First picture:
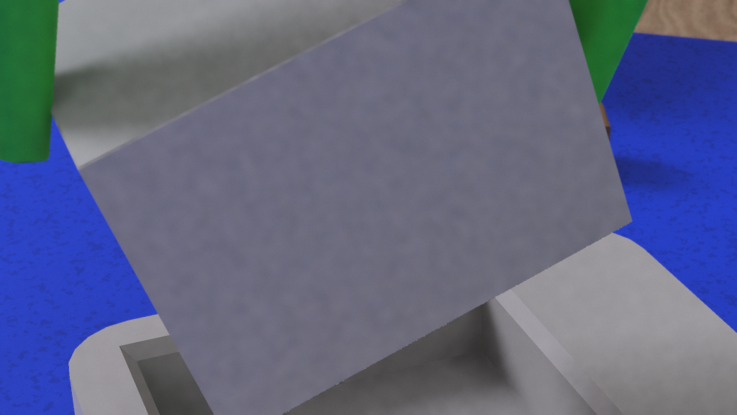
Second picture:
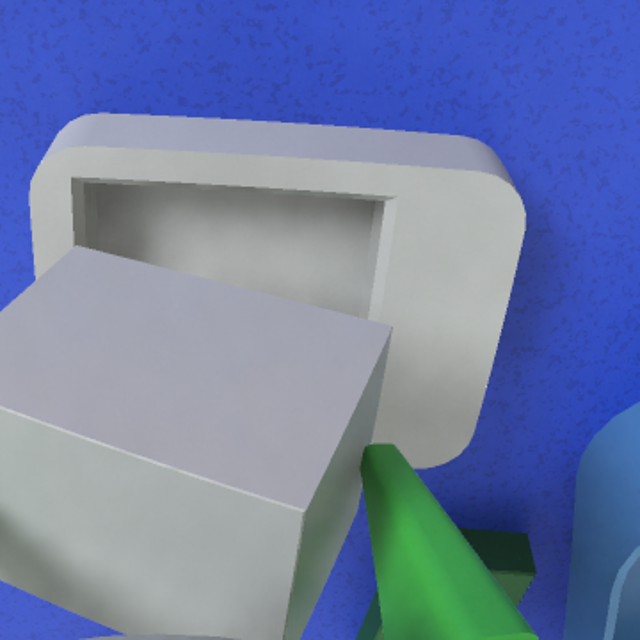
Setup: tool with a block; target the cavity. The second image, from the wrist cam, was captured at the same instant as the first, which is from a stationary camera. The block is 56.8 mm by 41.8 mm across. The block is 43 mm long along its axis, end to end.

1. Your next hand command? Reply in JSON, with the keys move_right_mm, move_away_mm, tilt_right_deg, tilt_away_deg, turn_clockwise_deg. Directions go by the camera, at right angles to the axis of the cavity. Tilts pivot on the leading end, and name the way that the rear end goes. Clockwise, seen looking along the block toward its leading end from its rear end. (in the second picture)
{"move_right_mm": -0.5, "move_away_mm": -3.7, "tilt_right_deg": 19, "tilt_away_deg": -2, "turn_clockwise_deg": 0}
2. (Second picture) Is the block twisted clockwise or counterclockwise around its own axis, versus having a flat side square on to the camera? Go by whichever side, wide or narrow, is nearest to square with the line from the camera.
Counterclockwise
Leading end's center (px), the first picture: [373, 250]
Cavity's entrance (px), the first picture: [364, 383]
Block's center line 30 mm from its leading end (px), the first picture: [295, 68]
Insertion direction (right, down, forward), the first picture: [0.02, 0.88, 0.48]
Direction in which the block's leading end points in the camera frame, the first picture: [0.32, 0.76, 0.57]
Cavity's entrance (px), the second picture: [228, 291]
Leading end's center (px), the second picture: [221, 381]
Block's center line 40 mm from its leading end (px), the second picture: [112, 534]
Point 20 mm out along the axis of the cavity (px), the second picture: [222, 351]
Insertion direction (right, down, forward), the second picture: [0.12, -0.51, 0.85]
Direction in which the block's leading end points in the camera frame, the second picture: [0.44, -0.47, 0.76]
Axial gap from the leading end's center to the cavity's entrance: 24.2 mm
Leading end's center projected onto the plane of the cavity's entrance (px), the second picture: [229, 307]
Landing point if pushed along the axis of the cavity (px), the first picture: [375, 397]
